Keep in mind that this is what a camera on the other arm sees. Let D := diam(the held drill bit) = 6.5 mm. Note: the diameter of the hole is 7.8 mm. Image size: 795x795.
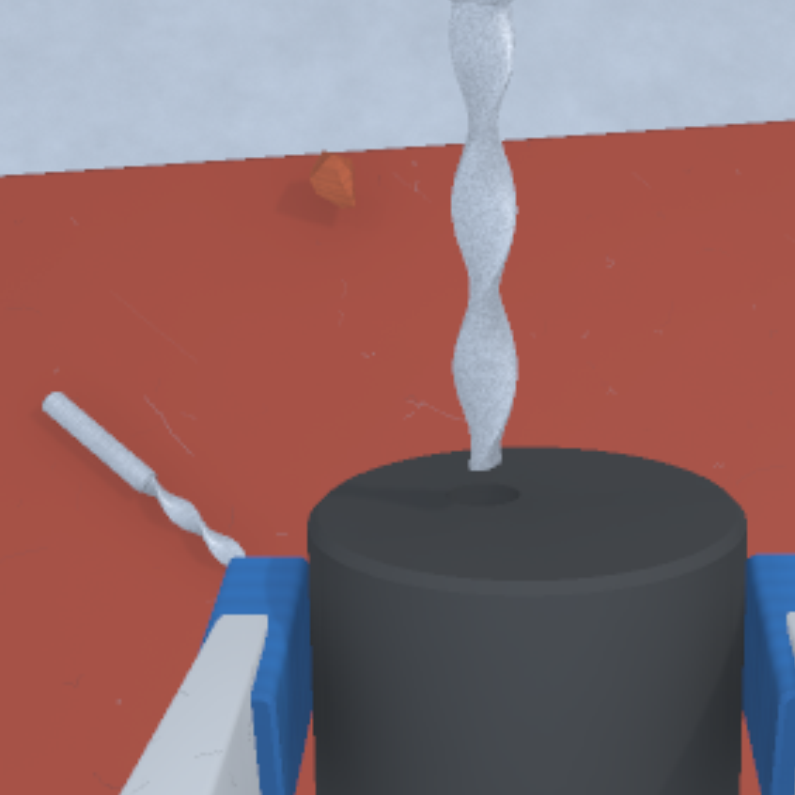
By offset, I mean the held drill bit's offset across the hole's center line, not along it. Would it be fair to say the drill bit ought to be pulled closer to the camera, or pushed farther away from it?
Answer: pushed
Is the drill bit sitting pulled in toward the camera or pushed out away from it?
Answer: Pulled in toward the camera, 3.6 mm.
